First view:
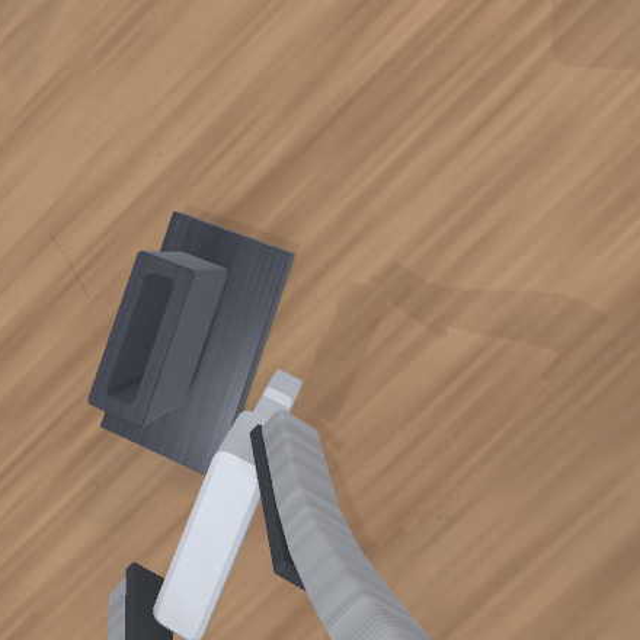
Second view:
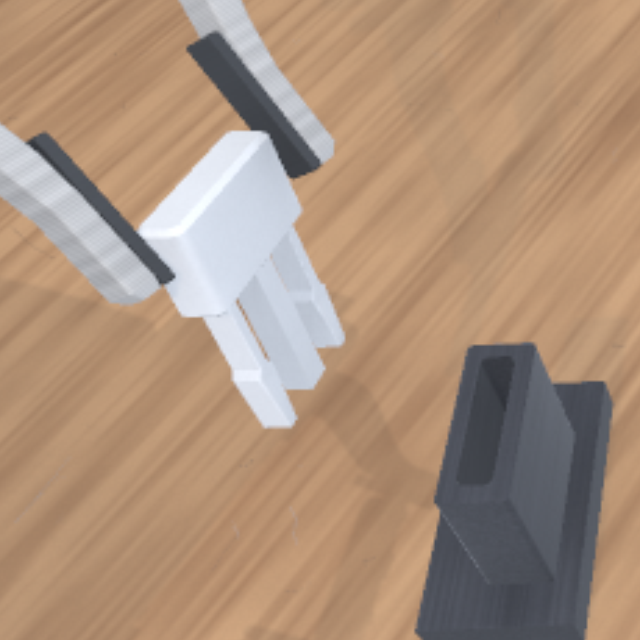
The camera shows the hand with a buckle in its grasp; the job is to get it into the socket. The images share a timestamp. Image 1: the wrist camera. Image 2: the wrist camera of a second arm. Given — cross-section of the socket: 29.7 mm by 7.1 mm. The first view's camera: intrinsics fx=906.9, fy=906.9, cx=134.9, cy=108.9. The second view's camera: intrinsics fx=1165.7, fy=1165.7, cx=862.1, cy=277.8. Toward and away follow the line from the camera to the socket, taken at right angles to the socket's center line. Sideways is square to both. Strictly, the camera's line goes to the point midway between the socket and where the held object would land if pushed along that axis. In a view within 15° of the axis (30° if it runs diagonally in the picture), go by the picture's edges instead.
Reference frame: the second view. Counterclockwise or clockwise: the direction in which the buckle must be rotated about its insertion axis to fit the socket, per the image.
counterclockwise

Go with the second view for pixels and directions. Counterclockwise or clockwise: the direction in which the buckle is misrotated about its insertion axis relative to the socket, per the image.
clockwise

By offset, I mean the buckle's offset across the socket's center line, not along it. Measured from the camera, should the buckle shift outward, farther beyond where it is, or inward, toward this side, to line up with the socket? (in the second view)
Inward

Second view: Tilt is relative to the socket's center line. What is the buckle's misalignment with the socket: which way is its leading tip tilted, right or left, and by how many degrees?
Left, 6 degrees

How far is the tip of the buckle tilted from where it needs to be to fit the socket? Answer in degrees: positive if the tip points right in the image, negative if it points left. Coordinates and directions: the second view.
-6°

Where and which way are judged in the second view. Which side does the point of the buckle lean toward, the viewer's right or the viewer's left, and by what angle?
The viewer's left, 6°

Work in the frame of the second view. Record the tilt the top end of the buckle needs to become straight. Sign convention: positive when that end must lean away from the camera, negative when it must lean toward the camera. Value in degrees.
-12°

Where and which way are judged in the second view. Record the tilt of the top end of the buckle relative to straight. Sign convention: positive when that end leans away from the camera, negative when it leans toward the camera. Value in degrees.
12°

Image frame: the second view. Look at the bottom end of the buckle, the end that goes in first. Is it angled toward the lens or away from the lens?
toward

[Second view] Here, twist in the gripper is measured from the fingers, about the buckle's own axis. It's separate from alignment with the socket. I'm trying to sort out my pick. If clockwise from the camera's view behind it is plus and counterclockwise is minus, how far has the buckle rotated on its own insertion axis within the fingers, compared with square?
-18°

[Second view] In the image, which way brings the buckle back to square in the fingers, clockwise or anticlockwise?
clockwise

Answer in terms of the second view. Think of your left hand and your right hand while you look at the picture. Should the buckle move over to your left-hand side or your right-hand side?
It should move over to the right-hand side.
